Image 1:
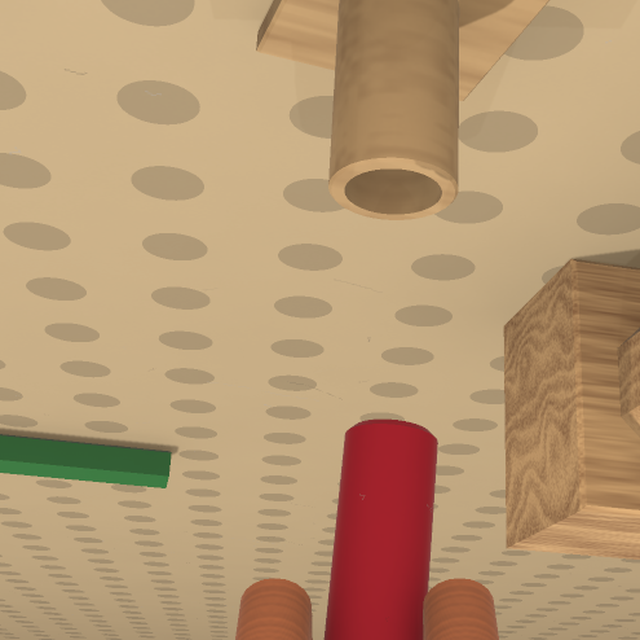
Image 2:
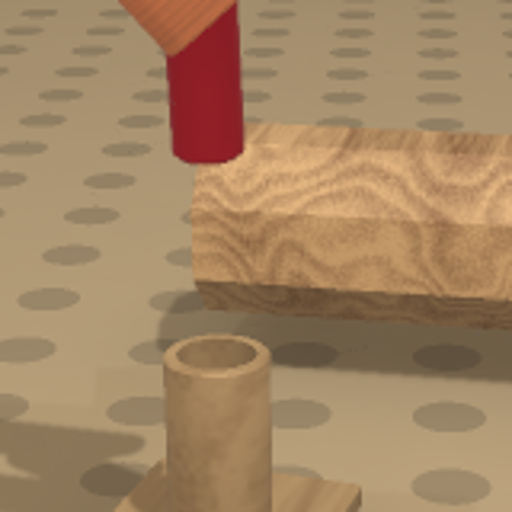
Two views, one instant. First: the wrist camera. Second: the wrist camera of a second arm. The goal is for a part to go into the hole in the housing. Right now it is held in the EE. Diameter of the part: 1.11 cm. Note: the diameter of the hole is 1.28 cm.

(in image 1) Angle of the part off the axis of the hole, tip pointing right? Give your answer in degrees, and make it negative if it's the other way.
3.0
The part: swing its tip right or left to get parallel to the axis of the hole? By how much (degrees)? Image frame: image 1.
3.0 degrees left
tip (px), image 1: [392, 431]
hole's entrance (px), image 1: [393, 192]
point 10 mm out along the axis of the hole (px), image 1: [390, 262]
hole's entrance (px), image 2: [216, 353]
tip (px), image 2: [208, 154]
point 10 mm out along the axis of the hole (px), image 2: [215, 294]
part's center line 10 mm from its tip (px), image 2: [205, 91]
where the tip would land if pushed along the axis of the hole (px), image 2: [214, 351]
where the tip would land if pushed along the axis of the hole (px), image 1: [399, 191]
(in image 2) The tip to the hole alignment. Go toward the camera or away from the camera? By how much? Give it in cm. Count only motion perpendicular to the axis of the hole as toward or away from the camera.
0.1 cm toward
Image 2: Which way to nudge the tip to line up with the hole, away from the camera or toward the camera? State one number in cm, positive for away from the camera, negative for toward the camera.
-0.1
